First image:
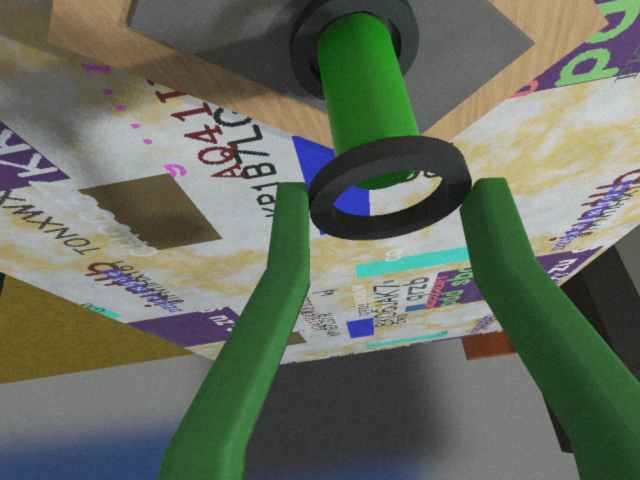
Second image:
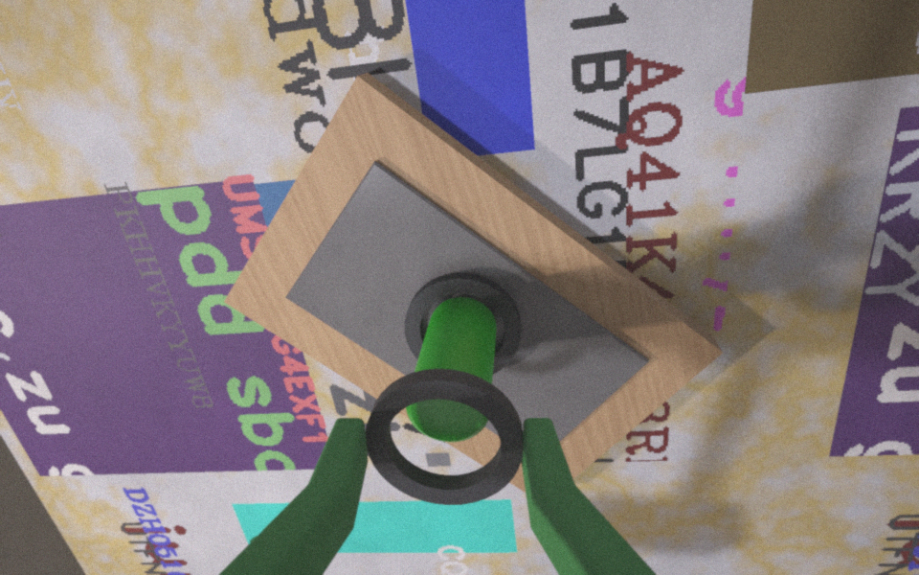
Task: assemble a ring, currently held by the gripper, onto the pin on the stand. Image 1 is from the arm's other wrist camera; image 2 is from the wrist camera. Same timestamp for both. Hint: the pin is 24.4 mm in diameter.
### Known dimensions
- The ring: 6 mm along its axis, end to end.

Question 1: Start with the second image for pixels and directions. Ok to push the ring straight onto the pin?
Yes. It's lined up and straight, so guide it straight on.
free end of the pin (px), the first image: (381, 169)
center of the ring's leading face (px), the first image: (385, 187)
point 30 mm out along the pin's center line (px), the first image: (405, 269)
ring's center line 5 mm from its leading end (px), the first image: (388, 203)
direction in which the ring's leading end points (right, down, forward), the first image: [-0.12, -0.90, 0.43]
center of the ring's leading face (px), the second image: (445, 432)
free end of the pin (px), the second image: (446, 413)
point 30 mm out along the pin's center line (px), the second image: (431, 495)
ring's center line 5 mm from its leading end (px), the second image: (443, 445)
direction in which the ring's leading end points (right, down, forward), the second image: [0.10, -0.43, 0.90]
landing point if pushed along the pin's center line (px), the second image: (448, 417)
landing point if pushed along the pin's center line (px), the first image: (380, 167)

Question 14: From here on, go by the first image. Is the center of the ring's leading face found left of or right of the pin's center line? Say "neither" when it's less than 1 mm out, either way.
neither

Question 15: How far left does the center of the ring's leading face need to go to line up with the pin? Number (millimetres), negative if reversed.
0
